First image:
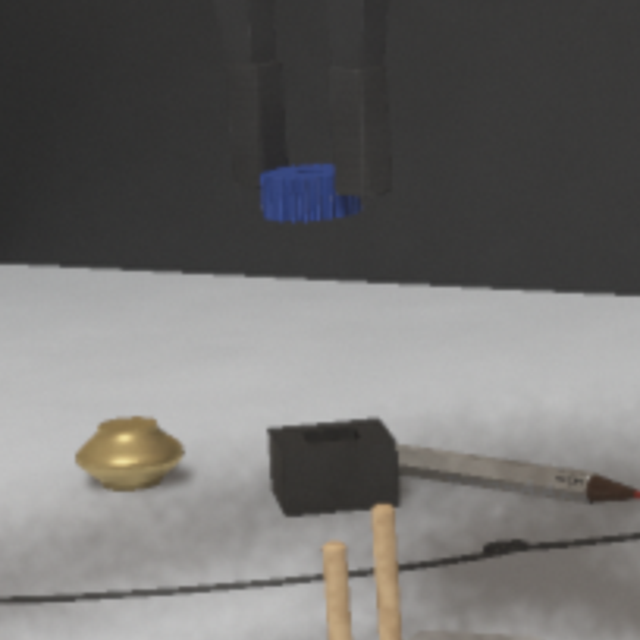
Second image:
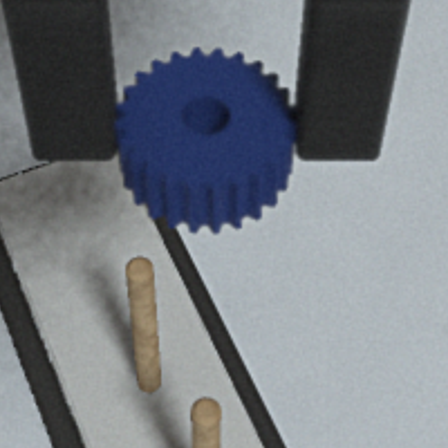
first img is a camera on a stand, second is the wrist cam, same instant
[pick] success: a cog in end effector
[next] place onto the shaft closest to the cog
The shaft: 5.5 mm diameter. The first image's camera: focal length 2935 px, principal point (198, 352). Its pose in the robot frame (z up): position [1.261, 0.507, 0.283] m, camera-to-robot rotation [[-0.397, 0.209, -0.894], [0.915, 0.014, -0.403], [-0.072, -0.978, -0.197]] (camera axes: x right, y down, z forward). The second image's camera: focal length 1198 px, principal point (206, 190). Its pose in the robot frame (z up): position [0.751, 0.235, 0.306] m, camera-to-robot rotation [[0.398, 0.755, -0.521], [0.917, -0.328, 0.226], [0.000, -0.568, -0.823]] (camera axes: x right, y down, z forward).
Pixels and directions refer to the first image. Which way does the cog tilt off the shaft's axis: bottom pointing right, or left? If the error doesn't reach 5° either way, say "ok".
ok
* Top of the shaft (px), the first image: (334, 542)
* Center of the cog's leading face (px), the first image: (312, 213)
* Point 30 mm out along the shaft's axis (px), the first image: (325, 412)
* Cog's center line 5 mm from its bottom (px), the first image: (311, 190)
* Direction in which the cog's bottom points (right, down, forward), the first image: [0.07, 0.98, 0.20]
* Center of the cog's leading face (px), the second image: (206, 161)
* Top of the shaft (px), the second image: (206, 408)
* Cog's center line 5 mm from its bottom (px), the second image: (206, 137)
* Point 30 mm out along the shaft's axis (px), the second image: (206, 328)
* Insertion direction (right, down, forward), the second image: [0.00, 0.57, 0.82]
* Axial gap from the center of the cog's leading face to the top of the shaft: 0.0746 m
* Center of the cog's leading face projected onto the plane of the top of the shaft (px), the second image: (206, 409)
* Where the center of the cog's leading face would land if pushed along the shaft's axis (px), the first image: (333, 542)
